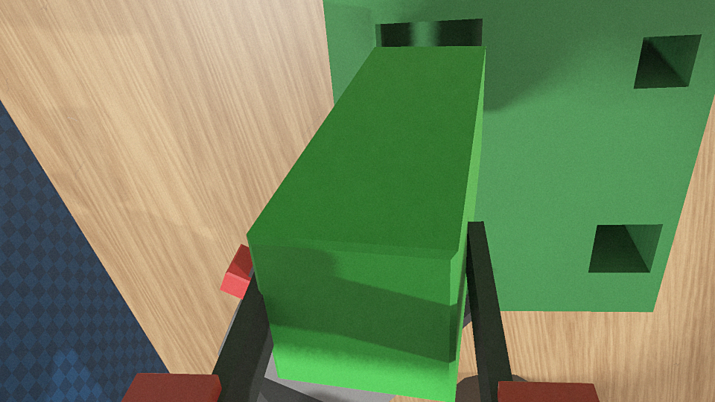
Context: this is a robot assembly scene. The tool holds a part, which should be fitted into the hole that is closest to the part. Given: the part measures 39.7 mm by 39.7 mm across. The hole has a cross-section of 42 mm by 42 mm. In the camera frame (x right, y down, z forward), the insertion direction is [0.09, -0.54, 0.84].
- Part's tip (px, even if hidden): [429, 97]
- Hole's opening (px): [428, 72]
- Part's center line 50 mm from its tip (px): [409, 159]
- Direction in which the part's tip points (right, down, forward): [0.23, -0.53, 0.82]
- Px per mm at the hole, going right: 2.4
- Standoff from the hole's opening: 24.0 mm
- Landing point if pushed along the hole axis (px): [428, 75]
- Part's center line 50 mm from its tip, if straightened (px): [432, 161]
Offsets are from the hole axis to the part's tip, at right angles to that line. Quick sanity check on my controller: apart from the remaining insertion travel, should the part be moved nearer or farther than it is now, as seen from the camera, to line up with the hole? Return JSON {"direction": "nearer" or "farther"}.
{"direction": "nearer"}
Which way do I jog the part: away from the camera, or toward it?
toward
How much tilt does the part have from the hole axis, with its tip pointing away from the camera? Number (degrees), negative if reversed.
1
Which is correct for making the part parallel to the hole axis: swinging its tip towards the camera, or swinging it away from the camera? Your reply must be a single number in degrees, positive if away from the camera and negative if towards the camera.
-1
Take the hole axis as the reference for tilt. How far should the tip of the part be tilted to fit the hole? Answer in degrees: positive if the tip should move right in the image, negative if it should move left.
-8°
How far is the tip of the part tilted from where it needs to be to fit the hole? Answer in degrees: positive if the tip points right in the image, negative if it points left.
+8°
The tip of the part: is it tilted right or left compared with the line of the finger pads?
Right
